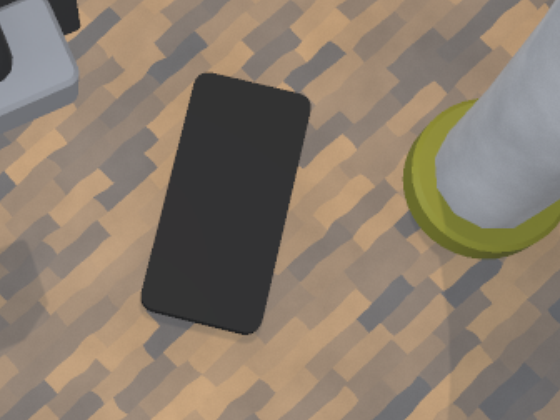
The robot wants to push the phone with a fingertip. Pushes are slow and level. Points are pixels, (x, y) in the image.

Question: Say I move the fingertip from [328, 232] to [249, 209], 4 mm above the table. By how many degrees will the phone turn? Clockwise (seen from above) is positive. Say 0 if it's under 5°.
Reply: 0

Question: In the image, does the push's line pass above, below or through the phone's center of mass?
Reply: Through it

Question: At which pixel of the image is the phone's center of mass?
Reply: [226, 201]

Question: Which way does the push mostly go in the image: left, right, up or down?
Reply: left
